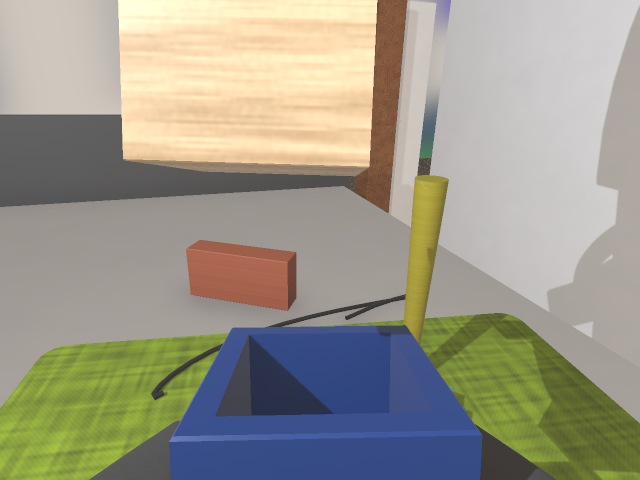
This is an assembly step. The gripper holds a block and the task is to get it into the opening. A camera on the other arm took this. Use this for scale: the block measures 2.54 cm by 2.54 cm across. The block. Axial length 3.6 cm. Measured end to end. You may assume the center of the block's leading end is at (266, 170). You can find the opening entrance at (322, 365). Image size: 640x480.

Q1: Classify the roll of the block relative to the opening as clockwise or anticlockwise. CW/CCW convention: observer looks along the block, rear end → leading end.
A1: Clockwise

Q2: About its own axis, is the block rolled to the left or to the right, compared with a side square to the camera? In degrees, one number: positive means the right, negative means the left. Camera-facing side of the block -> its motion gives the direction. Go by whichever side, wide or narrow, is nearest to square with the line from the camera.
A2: -10

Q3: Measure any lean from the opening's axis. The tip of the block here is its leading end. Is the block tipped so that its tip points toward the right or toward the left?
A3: Its tip points toward the left.

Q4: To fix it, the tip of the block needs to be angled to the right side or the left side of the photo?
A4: It needs to be angled to the right side.

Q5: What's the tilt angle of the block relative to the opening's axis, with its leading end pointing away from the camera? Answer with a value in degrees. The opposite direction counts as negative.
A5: 0

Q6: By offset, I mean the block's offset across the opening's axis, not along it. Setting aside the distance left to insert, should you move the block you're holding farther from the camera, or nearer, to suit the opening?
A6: Farther

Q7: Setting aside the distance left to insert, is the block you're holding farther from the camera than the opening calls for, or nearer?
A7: Nearer

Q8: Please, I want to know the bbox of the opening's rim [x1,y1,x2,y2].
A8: [214, 332, 434, 416]

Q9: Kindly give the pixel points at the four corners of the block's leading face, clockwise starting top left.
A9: (123, 160), (369, 167), (356, 176), (203, 171)

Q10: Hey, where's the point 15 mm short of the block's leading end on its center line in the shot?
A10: (268, 52)

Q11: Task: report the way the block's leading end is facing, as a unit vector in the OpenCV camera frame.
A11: [-0.03, 0.99, 0.13]

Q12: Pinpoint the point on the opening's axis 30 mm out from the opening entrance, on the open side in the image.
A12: (321, 171)

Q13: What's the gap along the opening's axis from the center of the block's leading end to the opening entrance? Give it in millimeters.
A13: 30.0 mm

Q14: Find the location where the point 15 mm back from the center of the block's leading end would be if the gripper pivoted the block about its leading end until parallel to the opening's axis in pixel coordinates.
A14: (263, 52)

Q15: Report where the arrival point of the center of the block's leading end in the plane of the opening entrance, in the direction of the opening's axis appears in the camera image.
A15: (271, 381)
